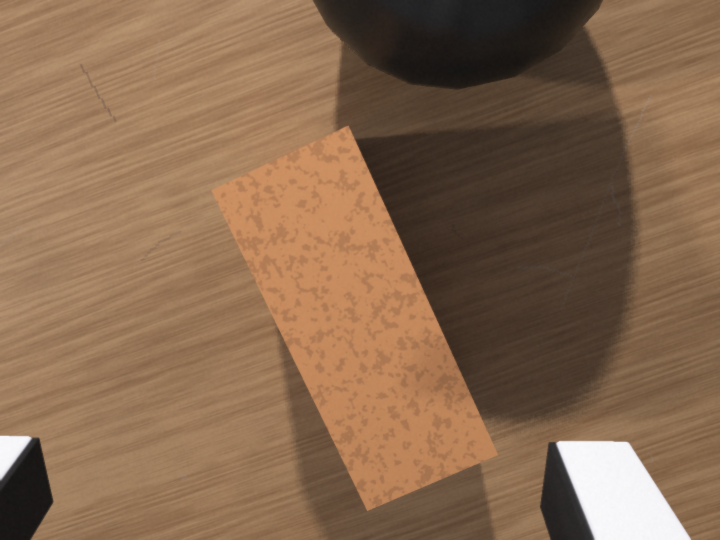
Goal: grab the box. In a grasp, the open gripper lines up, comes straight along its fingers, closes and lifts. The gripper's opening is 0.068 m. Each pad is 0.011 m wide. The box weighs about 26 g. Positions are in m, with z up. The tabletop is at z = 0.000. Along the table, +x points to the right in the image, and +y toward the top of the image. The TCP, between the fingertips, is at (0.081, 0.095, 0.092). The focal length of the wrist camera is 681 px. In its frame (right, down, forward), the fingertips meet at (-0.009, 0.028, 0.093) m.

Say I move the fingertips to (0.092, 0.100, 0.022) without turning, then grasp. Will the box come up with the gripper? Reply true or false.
true

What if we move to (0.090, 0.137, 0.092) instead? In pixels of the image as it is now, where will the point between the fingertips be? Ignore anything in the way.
(365, 158)

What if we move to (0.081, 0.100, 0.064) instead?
(311, 376)

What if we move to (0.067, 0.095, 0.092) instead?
(191, 471)
